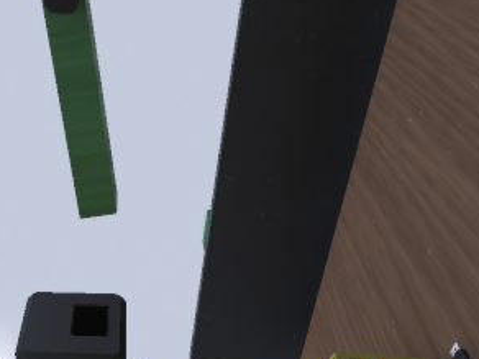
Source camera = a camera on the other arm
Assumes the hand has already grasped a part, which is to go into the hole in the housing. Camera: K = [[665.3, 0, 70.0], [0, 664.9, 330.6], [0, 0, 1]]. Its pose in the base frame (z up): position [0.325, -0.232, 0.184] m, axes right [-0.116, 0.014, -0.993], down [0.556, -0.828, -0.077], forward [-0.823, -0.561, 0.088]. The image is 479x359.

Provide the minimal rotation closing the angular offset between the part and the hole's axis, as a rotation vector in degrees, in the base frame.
[-10, 0, -5]
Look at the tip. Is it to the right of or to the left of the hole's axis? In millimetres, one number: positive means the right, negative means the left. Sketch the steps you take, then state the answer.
Tip at (99, 206), hole at (90, 319)
Gap along the axis ≈ 30.8 mm
Pushed straight in, it lands at (97, 319)
Its miss has a component of 7.1 px to the right
Scale that way ≈ 3.93 px/mm
Offset = 7.1 / 3.93 = 1.8 mm
Answer: 1.8
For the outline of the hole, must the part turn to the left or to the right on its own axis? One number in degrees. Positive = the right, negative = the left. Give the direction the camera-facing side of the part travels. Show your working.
Across its tip, its midline runs from (81, 208) to (117, 203)
Matched to the hole, that would run from (81, 208) to (117, 203)
So it's rolled about 0°
Answer: 0
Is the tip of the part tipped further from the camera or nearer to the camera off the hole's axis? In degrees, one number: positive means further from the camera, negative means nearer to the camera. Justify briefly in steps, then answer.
If it were straight, the part would be seen about 67° from end-on
It's seen about 72° from end-on
Its tail end leans 72 - 67 = 5° further from the camera, so its tip points nearer to the camera
Answer: -5
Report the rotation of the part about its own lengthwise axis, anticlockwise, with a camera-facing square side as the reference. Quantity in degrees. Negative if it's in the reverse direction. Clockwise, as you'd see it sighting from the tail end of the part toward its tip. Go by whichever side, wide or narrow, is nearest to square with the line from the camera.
-5
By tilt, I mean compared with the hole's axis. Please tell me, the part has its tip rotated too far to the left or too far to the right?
Too far to the right.
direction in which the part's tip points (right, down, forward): [0.17, 0.87, 0.47]
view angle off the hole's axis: 57 degrees
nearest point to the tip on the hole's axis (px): (91, 206)
